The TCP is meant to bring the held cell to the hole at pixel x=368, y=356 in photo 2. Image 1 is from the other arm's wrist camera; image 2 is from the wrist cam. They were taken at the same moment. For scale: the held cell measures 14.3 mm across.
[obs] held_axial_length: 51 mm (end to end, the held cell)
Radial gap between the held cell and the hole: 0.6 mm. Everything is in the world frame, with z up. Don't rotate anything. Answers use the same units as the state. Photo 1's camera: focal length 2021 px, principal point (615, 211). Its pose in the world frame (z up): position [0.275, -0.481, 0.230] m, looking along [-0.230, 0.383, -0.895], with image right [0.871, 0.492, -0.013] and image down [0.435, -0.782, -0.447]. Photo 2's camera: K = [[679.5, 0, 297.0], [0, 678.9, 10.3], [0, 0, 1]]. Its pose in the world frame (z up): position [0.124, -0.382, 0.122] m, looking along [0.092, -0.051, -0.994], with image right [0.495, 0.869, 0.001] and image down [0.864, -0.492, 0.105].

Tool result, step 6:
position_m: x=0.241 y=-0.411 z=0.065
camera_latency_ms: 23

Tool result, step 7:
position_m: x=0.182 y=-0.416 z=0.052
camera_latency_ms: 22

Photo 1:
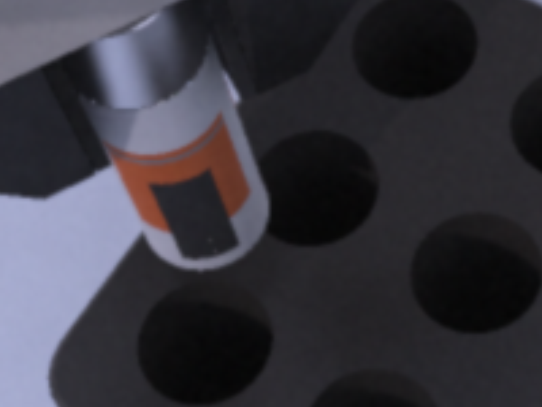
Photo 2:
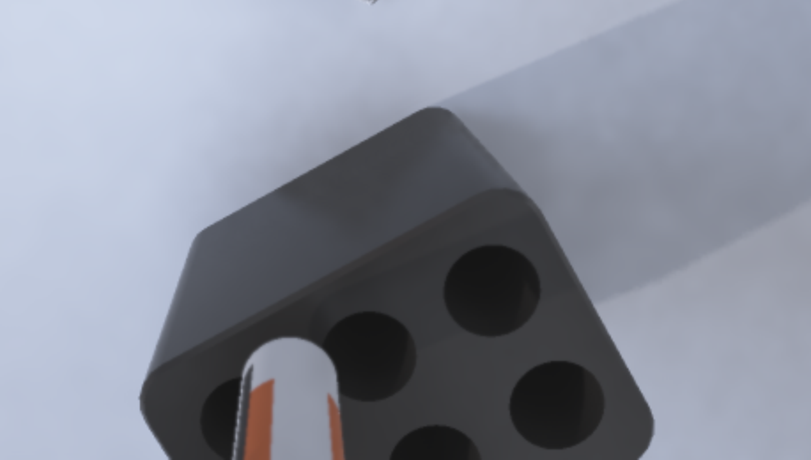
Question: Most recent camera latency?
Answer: 22 ms
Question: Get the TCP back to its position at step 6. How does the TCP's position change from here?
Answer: x=0.059 y=0.005 z=0.013
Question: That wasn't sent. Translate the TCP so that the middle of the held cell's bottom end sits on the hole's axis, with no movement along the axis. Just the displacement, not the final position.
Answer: x=0.006 y=0.011 z=0.000
